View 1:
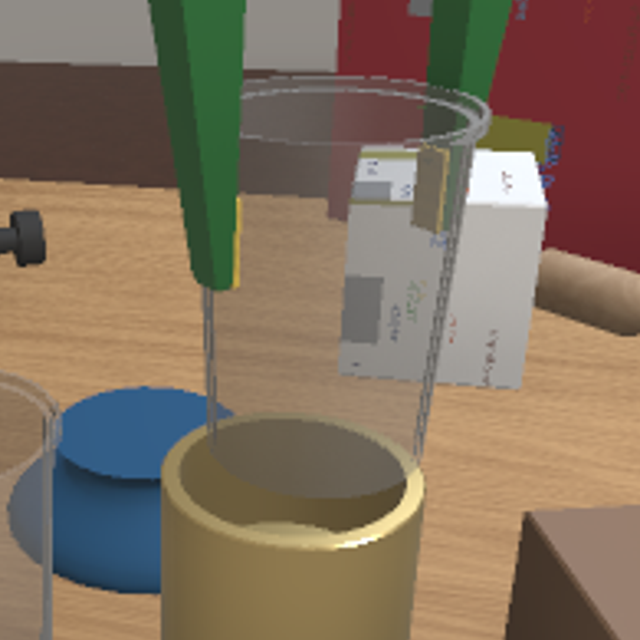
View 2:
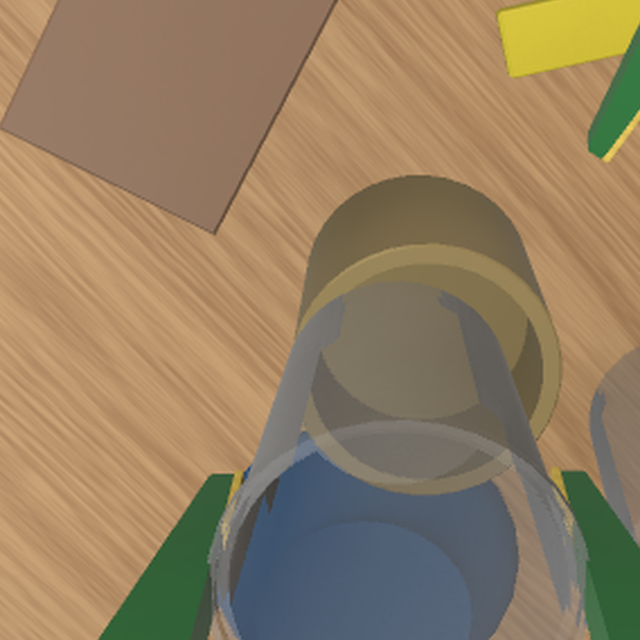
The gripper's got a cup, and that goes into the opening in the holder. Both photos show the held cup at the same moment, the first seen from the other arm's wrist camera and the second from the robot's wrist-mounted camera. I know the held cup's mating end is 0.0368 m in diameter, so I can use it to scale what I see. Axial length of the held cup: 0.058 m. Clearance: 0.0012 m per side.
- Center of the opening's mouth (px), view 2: [426, 374]
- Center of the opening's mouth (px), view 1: [291, 472]
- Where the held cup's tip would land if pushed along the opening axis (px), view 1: [312, 463]
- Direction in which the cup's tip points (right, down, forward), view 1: [0.03, 0.90, 0.44]
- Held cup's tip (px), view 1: [313, 442]
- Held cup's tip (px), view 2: [396, 386]
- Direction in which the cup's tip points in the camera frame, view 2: [0.00, -0.26, 0.96]
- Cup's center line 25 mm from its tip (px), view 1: [321, 310]
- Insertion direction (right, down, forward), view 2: [-0.01, -0.26, 0.97]
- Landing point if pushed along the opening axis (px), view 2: [396, 376]
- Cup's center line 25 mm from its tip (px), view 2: [397, 459]
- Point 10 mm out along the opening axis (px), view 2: [428, 399]
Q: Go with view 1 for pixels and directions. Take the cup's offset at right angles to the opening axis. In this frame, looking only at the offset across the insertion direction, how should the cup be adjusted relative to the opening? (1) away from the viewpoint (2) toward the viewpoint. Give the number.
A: 2
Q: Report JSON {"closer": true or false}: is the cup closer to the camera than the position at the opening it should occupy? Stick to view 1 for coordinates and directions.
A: {"closer": false}
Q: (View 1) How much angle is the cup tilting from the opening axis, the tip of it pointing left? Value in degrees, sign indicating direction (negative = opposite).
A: 0
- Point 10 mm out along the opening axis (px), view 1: [293, 422]
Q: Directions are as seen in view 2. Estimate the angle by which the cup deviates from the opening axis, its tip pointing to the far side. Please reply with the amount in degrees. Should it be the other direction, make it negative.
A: 0
